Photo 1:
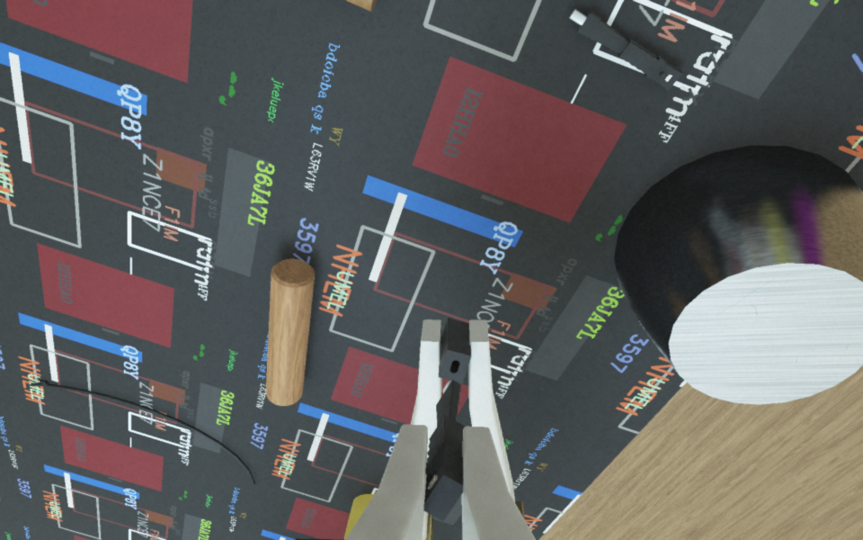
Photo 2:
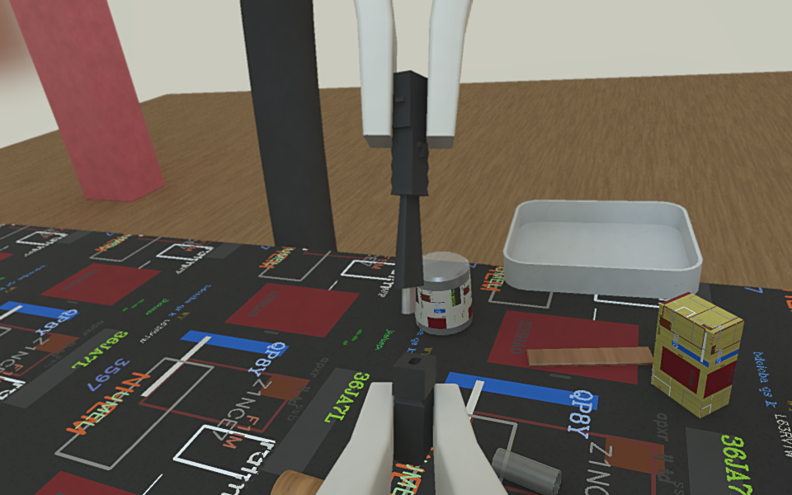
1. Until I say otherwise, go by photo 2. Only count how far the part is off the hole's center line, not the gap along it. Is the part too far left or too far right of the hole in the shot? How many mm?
Left, 2 mm
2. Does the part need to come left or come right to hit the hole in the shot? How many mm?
Right, 2 mm
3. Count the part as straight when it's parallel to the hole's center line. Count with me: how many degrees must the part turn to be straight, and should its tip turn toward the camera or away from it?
8 degrees, away from the camera.
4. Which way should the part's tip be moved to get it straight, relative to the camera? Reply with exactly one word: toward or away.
away
